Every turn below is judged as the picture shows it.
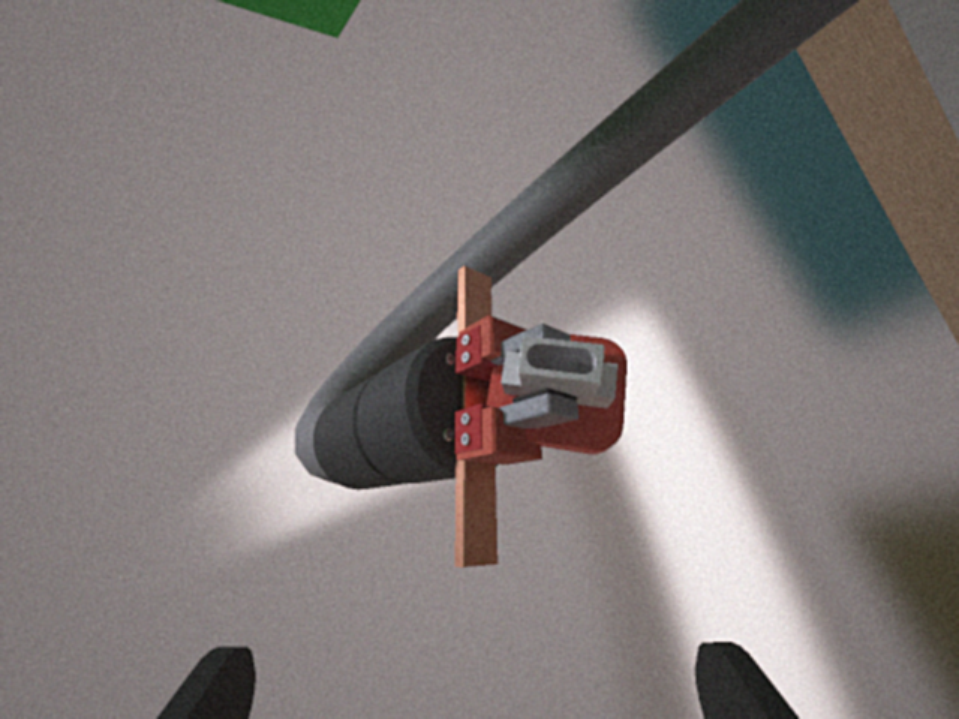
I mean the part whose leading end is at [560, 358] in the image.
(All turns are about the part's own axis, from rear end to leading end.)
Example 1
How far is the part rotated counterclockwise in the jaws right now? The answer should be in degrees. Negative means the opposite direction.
-10.9
